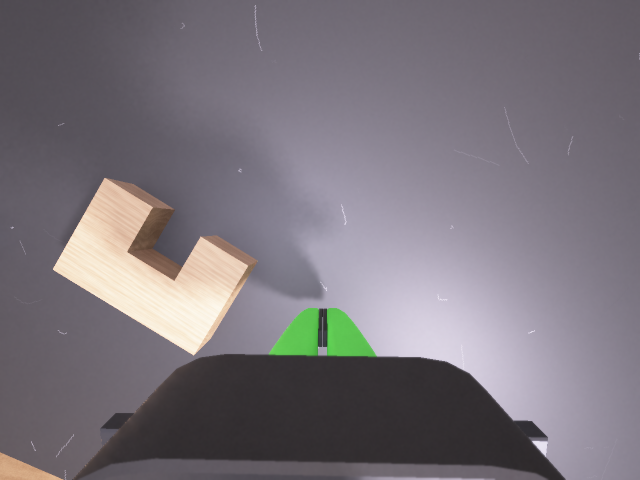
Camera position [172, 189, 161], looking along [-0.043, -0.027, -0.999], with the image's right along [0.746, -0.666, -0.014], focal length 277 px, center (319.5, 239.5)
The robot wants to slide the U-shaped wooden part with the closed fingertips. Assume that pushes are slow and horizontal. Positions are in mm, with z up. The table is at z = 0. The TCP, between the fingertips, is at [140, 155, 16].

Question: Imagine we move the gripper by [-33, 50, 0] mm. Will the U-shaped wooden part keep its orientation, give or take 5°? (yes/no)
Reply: yes

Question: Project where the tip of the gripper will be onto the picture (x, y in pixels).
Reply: [214, 285]

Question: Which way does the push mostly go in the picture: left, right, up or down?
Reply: left

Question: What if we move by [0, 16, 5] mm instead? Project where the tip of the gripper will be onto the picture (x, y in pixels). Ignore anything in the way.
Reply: [301, 294]
